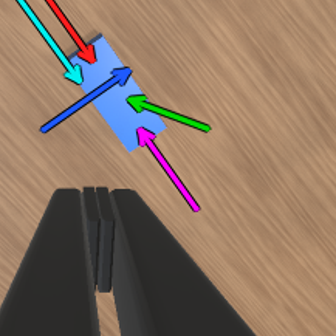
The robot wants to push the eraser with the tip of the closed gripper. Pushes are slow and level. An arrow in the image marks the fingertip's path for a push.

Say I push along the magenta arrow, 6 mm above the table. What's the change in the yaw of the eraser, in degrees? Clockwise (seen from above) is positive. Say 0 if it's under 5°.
0
